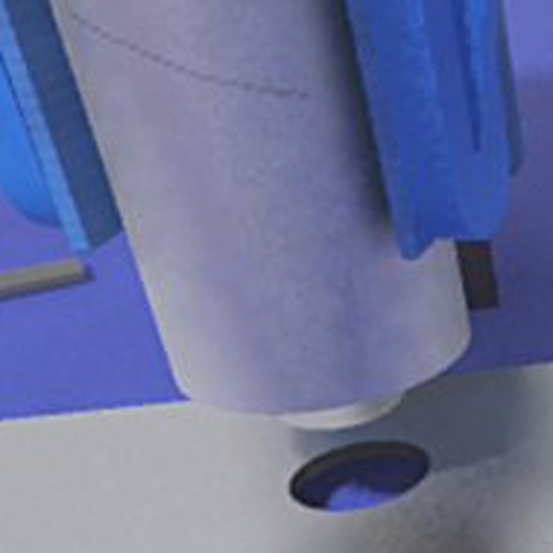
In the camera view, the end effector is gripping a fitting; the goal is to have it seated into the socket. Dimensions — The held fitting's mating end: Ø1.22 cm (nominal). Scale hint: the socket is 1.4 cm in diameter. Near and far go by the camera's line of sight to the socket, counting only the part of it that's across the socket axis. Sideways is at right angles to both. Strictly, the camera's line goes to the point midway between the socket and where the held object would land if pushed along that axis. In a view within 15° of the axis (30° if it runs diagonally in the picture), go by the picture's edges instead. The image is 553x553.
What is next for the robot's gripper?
It's lined up and straight, so push it straight in.
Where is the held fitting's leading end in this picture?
(342, 400)
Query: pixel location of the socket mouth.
(360, 474)
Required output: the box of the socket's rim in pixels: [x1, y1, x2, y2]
[287, 440, 430, 511]
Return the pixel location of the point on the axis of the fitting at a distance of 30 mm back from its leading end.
(268, 108)
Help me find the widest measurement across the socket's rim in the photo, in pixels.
145 px
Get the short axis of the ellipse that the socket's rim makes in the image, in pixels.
65 px
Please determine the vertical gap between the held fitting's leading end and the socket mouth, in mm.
9.0 mm
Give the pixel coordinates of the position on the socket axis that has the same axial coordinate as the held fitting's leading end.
(342, 400)
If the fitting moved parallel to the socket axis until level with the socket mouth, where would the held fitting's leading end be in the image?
(360, 474)
